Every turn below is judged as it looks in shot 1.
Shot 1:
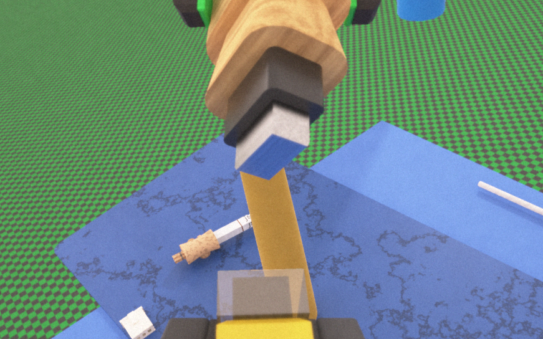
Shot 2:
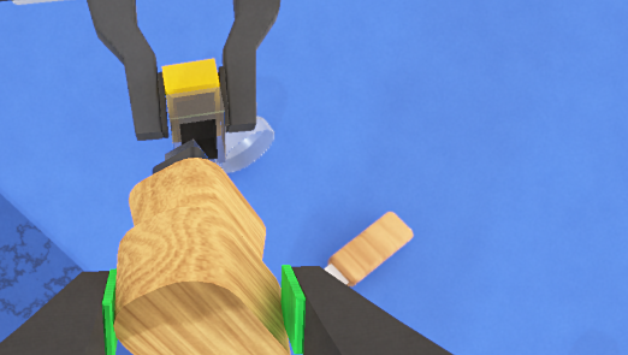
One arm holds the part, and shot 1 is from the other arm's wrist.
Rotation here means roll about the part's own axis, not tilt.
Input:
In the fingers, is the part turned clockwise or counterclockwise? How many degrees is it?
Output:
Clockwise, 32 degrees
